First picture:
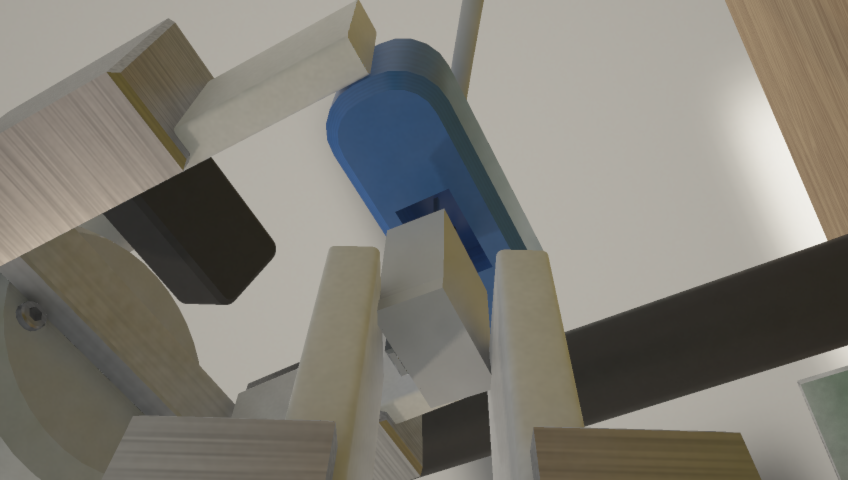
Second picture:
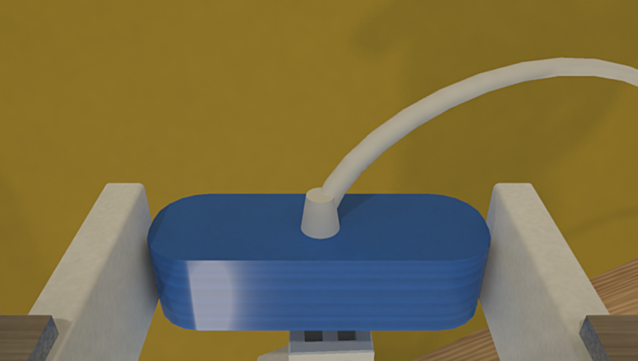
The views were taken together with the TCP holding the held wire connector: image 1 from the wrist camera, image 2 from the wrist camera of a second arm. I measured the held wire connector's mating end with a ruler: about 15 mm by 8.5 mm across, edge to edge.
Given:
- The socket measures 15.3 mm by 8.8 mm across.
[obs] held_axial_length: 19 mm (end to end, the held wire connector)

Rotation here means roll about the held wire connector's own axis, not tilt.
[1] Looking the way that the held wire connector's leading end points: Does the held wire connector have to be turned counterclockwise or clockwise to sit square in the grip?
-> Clockwise
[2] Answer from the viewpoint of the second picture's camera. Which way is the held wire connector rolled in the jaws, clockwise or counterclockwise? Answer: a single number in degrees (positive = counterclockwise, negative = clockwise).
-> -25
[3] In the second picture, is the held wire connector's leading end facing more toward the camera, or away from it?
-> Toward
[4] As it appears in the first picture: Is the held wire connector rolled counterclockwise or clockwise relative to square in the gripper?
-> Counterclockwise
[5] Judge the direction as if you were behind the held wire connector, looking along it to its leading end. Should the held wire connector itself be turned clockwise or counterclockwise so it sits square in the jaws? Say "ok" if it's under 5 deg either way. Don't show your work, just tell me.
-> Clockwise
